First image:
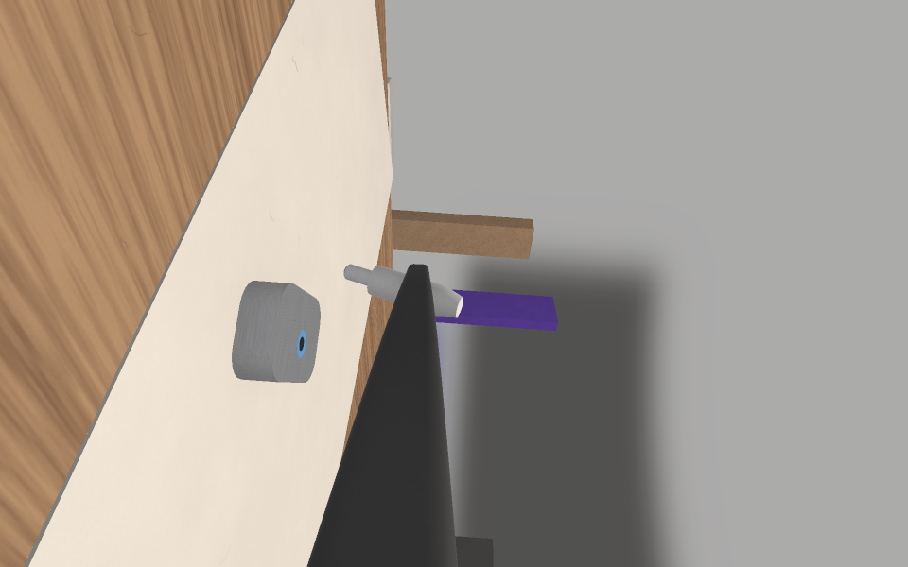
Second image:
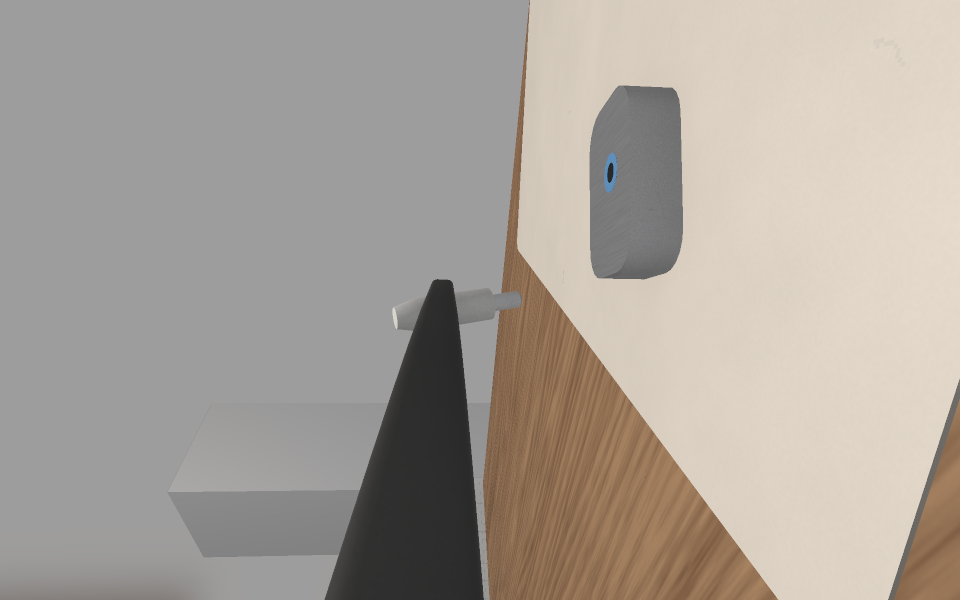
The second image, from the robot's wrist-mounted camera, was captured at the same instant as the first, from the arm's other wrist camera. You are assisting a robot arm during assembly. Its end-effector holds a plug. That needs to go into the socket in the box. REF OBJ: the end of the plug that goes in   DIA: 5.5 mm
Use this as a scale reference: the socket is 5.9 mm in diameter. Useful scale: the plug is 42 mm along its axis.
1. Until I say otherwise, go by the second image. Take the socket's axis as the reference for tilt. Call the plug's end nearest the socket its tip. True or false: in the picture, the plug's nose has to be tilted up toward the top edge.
False

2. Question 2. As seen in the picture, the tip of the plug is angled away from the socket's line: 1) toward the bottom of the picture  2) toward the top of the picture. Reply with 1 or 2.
2

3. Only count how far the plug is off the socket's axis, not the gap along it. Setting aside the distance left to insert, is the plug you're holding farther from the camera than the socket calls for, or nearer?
Farther

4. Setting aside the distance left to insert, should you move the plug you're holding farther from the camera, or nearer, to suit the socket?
Nearer

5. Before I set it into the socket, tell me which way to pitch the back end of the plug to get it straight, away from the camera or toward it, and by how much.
Away from the camera by 17.1°

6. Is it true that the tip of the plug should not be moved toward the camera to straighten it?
No

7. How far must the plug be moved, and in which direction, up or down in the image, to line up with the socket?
39.9 mm up
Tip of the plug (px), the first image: (346, 271)
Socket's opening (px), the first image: (301, 343)
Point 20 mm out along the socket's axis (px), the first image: (349, 347)
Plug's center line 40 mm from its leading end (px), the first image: (453, 305)
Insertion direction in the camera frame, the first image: [-1.00, -0.07, 0.01]
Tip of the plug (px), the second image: (519, 298)
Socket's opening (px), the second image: (610, 172)
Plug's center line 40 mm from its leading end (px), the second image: (402, 317)
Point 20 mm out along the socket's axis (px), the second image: (543, 170)
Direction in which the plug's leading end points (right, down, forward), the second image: [0.93, -0.14, 0.34]
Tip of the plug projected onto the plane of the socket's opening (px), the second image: (588, 299)
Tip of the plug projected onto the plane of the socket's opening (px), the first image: (279, 266)

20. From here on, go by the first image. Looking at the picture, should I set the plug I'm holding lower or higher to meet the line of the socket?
lower
